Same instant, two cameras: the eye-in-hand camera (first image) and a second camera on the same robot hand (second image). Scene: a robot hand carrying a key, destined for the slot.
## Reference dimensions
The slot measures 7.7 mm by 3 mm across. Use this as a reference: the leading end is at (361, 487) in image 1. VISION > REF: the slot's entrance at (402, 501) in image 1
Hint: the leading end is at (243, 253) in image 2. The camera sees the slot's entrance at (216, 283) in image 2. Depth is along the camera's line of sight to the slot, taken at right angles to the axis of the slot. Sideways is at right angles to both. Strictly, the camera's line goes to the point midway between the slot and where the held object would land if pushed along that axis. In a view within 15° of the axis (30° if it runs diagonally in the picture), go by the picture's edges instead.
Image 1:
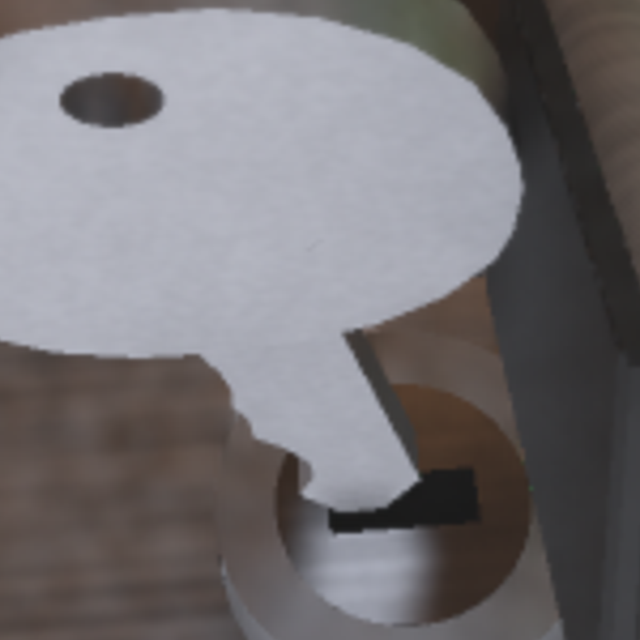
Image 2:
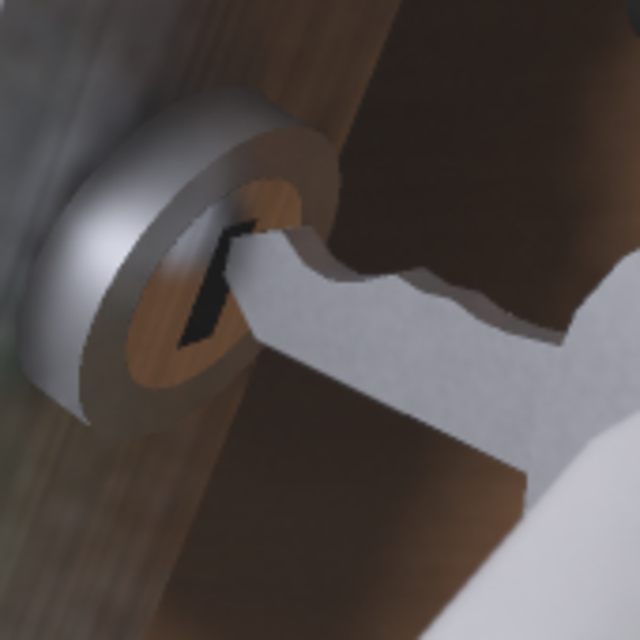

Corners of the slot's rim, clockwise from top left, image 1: (325, 479), (473, 467), (481, 522), (330, 535)
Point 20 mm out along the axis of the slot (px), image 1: (391, 297)
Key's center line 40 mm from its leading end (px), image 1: (137, 103)
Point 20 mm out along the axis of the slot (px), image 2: (505, 486)
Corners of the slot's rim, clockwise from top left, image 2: (222, 228), (258, 217), (211, 336), (175, 349)
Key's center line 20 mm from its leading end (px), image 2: (542, 394)
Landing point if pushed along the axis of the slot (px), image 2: (237, 249)
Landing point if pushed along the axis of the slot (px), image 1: (361, 491)
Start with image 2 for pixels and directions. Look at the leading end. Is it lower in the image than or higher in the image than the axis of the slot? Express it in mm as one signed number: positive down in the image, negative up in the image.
-2.1
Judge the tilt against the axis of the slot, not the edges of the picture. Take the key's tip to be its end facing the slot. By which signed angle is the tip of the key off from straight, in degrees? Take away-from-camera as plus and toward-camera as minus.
+9°
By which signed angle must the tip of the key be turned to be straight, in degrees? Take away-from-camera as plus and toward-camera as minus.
-9°
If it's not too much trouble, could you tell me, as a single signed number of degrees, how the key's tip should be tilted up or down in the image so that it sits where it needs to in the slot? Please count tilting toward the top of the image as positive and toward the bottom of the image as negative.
+7°
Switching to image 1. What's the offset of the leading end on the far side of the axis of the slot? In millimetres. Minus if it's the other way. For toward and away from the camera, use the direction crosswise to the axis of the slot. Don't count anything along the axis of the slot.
0.6
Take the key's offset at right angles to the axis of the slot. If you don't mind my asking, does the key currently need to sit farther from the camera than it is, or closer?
closer
